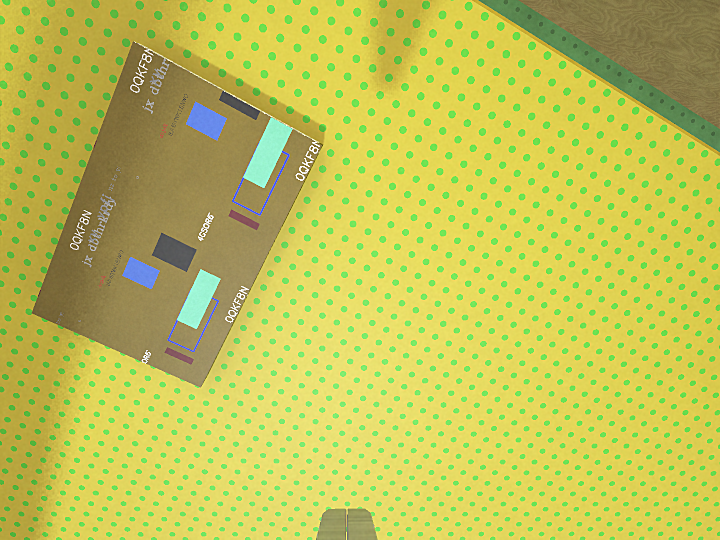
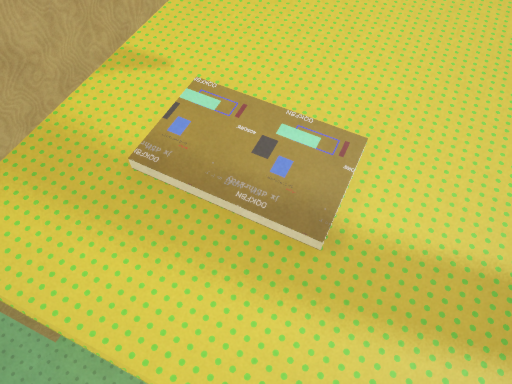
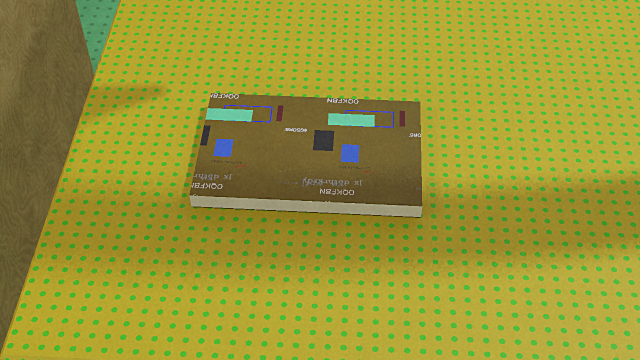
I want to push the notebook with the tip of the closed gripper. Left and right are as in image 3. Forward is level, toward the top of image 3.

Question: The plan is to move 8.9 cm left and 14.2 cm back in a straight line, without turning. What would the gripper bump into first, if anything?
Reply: Nothing
